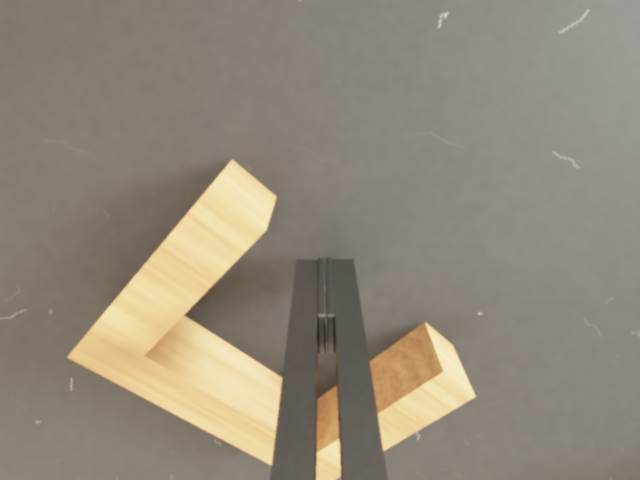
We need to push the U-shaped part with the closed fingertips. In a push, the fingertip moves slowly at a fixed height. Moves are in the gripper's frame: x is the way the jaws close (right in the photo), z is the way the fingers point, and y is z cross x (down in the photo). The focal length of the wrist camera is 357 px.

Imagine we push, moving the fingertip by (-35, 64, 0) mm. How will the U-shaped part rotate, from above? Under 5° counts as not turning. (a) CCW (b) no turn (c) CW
b
